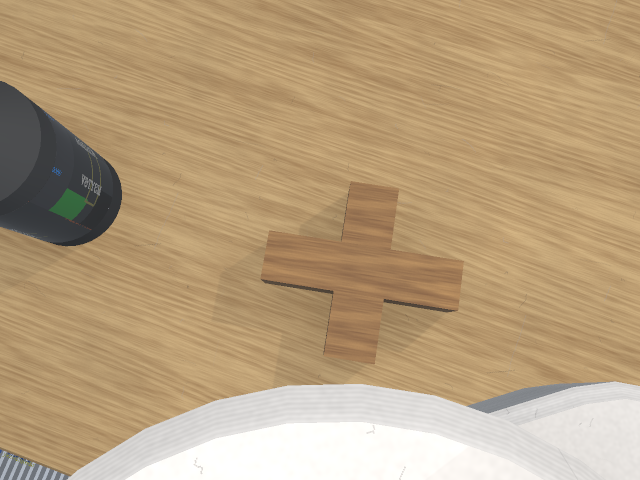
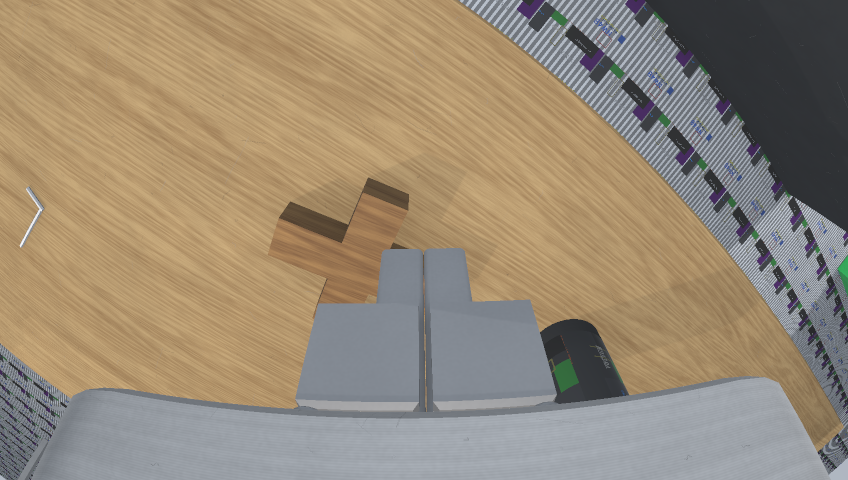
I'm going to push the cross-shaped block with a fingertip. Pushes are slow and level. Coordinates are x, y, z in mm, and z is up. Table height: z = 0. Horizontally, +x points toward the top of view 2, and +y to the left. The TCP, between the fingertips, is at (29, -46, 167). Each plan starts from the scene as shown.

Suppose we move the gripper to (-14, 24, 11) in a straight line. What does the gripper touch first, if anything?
The cross-shaped block

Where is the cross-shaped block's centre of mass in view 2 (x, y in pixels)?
(358, 259)

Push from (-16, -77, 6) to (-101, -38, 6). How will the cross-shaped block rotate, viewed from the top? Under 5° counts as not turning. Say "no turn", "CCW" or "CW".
CW

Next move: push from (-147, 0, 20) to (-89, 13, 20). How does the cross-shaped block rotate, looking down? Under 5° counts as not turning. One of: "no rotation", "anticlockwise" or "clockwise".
clockwise

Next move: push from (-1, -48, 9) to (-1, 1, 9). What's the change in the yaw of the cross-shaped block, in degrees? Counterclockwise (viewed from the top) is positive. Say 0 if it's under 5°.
37

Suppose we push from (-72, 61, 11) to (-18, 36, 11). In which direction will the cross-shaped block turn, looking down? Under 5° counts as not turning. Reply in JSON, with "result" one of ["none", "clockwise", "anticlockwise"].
{"result": "clockwise"}
